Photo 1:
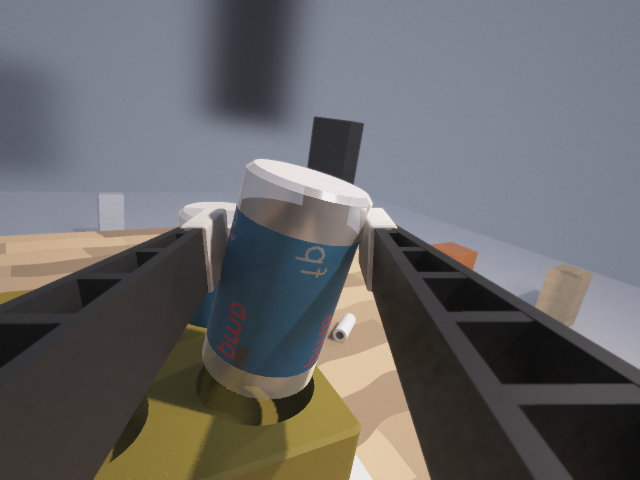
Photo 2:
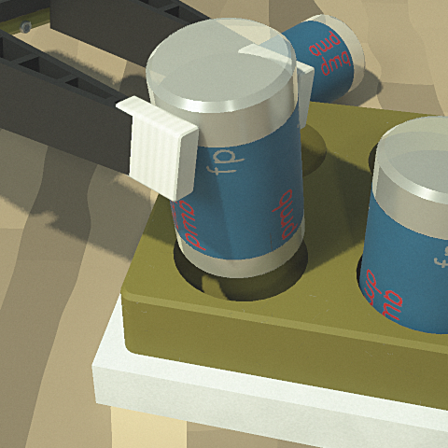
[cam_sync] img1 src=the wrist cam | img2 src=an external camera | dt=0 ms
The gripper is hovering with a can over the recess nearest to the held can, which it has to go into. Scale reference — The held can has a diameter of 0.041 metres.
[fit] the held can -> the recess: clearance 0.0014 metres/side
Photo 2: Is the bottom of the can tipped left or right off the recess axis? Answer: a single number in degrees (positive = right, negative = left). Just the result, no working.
6
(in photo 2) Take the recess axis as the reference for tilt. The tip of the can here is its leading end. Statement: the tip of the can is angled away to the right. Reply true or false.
true
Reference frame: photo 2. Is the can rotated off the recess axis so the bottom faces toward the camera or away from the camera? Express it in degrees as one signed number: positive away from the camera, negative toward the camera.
7
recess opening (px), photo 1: (257, 379)
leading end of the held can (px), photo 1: (257, 361)
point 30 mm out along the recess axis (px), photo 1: (264, 309)
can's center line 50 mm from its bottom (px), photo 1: (294, 238)
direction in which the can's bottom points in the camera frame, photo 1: [-0.29, 0.91, 0.29]
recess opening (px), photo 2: (240, 252)
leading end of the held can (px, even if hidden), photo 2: (240, 231)
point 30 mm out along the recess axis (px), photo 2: (241, 180)
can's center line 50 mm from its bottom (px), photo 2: (226, 115)
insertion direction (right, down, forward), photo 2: [0.04, 0.82, 0.57]
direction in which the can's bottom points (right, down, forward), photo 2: [0.15, 0.74, 0.65]
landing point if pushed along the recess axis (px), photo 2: (240, 251)
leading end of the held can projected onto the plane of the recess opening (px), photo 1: (255, 380)
